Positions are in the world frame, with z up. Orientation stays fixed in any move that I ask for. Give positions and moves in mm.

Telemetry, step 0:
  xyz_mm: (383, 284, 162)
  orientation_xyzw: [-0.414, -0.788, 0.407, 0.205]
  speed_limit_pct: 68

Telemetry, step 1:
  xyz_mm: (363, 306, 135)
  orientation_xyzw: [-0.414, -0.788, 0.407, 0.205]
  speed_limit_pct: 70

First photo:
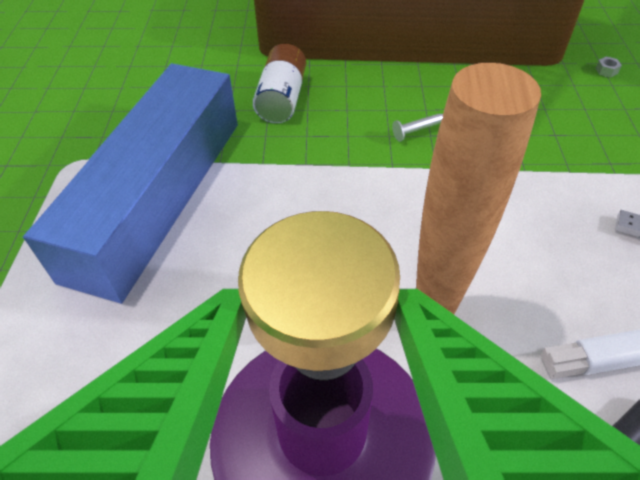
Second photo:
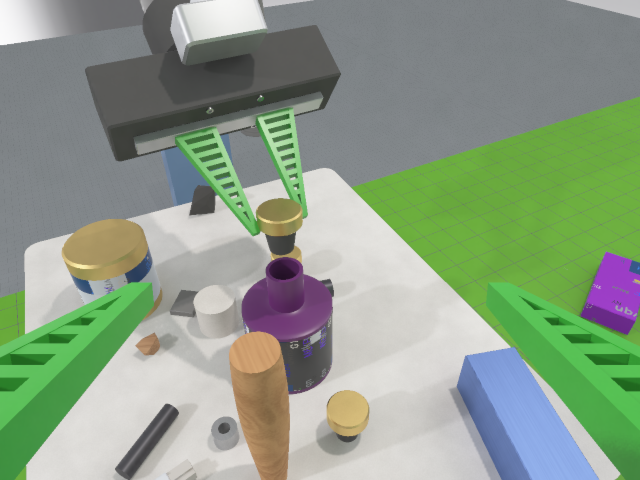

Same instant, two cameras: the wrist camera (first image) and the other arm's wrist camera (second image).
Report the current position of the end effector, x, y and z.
(363, 306, 135)

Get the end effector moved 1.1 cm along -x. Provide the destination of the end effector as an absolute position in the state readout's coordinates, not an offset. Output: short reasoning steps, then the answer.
Now at (363, 306, 135)
Move by (-11, 0, 0)
x: 363 - 11 = 352
y: 306 + 0 = 306
z: 135 + 0 = 135
=> (352, 306, 135)
